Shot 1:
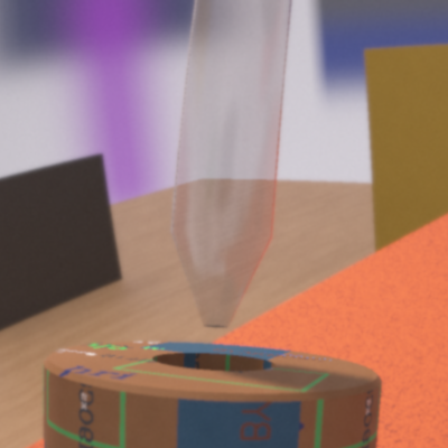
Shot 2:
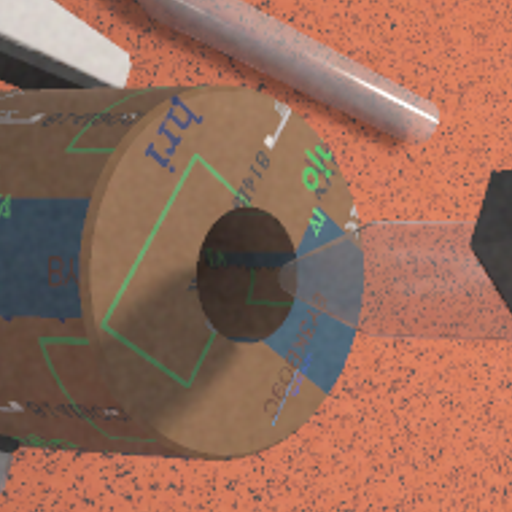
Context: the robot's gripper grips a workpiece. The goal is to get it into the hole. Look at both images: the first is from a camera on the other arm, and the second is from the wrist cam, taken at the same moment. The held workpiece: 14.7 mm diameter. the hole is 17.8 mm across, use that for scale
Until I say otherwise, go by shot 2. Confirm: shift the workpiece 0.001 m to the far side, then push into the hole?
Not yet. That move goes the wrong way. Shift the workpiece 0.001 m to the near side. Then slide it straight in.
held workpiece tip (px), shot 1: (215, 326)
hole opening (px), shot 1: (214, 361)
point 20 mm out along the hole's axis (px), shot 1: (223, 220)
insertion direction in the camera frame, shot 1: [-0.07, 1.00, 0.07]
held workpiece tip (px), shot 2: (289, 277)
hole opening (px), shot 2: (250, 275)
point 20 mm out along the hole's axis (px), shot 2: (384, 277)
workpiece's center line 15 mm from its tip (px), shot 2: (390, 279)
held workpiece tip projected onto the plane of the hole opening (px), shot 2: (257, 277)
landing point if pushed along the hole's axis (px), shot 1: (213, 359)
